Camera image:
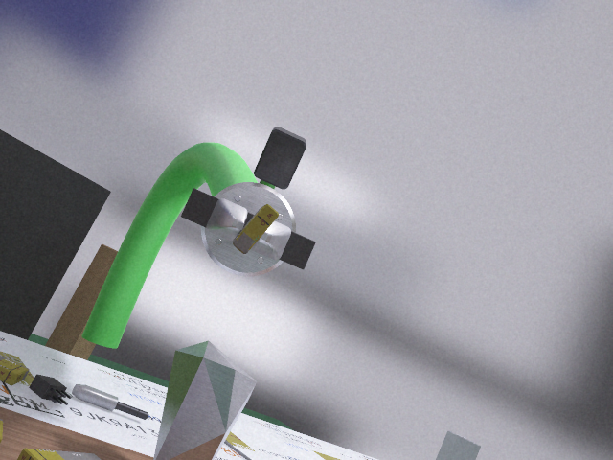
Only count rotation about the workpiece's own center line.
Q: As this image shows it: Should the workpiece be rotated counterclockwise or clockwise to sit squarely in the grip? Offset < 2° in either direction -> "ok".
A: counterclockwise
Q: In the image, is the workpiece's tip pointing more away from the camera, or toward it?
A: toward
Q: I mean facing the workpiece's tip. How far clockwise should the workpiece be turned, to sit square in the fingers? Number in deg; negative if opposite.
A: -17
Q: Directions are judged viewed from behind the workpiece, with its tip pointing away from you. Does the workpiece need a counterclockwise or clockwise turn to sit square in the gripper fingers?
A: clockwise
